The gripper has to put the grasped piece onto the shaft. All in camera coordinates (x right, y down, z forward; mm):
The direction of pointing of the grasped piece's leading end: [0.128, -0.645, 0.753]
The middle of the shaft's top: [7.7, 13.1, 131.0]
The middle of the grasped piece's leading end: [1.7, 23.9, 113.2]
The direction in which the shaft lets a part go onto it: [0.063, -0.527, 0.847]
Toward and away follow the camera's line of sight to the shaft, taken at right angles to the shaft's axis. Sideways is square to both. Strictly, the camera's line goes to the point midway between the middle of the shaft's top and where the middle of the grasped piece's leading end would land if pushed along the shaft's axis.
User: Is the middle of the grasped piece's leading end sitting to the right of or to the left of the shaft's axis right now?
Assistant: left

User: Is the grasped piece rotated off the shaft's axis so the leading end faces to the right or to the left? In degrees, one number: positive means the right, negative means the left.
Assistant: 4

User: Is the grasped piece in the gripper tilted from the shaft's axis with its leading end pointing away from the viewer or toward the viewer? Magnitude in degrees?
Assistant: toward, 9 degrees

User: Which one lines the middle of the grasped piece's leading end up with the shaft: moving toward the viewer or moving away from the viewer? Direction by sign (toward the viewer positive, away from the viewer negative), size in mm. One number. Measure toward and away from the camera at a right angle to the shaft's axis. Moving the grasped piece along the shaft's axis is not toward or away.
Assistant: -0.1
